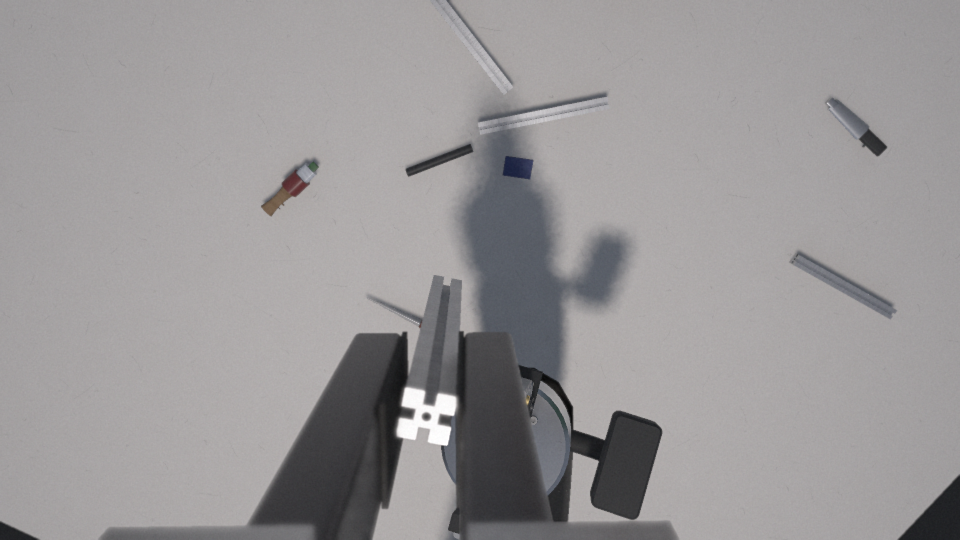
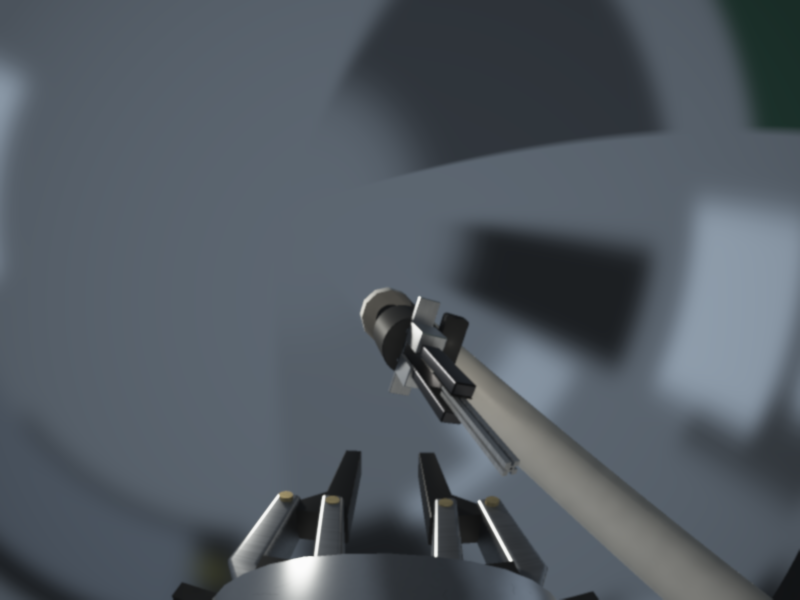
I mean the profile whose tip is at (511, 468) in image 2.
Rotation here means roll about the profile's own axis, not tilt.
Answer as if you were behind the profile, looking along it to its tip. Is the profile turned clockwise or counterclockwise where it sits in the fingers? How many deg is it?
clockwise, 12°
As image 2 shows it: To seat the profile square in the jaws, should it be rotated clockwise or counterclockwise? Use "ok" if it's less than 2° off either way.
clockwise
